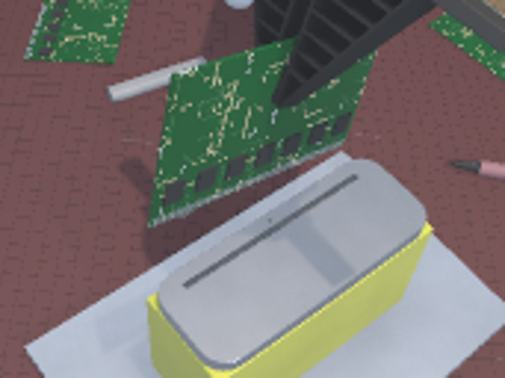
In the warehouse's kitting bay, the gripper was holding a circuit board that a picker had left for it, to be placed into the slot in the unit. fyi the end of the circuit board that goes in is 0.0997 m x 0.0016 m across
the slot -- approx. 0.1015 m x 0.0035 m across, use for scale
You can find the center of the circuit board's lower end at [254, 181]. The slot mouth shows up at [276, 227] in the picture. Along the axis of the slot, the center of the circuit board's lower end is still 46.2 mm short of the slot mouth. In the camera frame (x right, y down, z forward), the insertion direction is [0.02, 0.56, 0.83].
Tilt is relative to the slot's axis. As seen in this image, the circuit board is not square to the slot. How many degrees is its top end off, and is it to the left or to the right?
7 degrees, to the right
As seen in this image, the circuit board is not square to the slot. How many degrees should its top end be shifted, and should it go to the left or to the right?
7 degrees, to the left
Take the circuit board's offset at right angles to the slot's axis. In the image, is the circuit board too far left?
Yes
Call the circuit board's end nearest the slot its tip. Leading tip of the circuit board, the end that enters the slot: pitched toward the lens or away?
Toward the lens
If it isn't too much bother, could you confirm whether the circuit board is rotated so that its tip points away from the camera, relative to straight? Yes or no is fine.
No
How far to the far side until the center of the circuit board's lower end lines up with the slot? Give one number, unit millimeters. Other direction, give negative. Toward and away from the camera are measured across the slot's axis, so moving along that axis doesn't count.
+13.4
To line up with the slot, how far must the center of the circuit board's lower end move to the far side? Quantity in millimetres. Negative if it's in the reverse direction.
+13.4
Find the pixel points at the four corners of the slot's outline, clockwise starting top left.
[183, 282], [353, 174], [358, 178], [188, 288]
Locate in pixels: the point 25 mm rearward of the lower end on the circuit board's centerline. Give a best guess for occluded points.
[268, 132]
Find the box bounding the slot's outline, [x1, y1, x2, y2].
[183, 174, 358, 288]
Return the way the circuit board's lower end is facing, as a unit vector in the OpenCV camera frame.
[-0.12, 0.66, 0.74]
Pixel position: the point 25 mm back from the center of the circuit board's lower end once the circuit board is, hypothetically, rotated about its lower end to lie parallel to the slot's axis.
[259, 138]
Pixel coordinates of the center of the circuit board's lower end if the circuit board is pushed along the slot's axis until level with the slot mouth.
[246, 248]
